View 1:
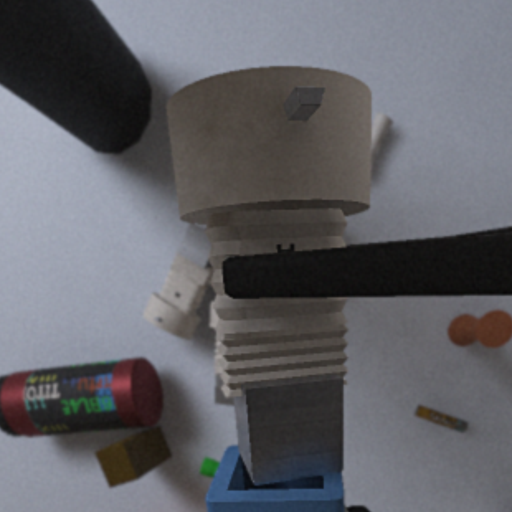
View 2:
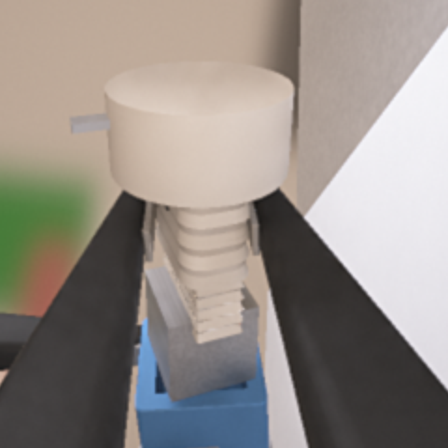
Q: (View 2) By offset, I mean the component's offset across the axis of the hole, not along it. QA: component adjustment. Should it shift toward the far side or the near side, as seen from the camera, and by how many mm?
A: Far side, 2.9 mm
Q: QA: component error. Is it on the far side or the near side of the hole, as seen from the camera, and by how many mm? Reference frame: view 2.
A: Near side, 2.9 mm
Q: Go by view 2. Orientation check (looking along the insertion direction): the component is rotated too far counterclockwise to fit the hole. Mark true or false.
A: True
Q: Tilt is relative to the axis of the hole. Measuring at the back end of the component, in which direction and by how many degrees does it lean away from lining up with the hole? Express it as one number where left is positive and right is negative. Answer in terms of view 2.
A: -3°
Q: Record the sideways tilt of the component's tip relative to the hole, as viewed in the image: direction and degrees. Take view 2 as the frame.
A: Left, 3°
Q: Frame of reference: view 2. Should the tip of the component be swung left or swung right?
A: It should be swung right.
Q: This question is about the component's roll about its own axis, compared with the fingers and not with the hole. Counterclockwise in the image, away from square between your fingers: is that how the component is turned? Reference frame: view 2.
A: Yes
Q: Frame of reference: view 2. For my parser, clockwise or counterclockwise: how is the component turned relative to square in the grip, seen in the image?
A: counterclockwise
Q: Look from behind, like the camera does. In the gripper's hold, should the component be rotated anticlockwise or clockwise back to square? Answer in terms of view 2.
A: It should be rotated clockwise by 17 degrees.
